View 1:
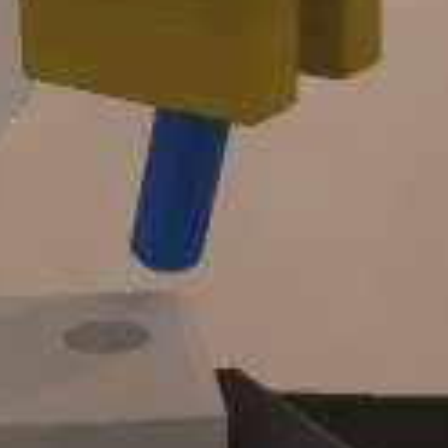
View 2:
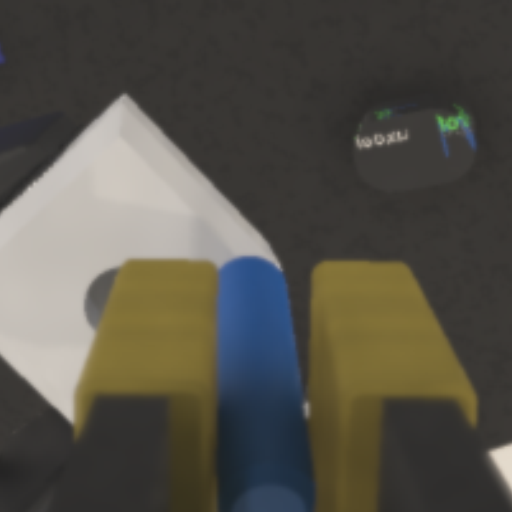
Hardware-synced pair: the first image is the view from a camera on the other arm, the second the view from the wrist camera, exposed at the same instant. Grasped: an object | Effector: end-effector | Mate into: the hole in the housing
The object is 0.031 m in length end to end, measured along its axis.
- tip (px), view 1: (163, 259)
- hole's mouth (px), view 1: (107, 336)
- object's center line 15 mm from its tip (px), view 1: (191, 124)
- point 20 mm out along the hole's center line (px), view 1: (101, 122)
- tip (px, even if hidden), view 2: (248, 282)
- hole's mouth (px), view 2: (124, 304)
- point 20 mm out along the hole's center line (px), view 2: (118, 373)
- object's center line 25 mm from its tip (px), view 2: (263, 455)
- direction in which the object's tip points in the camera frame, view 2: [-0.04, -0.42, 0.91]
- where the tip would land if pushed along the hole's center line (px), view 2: (244, 273)
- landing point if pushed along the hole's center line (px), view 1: (164, 292)
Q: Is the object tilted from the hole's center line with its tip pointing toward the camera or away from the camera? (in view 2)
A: toward
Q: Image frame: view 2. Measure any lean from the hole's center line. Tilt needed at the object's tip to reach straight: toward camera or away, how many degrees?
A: Away, 16°
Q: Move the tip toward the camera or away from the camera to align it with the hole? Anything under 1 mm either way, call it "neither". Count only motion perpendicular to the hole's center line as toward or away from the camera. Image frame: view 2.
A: away
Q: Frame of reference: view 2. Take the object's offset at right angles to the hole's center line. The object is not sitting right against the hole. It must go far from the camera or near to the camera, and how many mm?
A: Far from the camera, by 1.5 mm.
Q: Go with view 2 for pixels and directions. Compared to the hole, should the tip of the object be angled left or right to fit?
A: Left.
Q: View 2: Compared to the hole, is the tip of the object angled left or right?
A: Right.
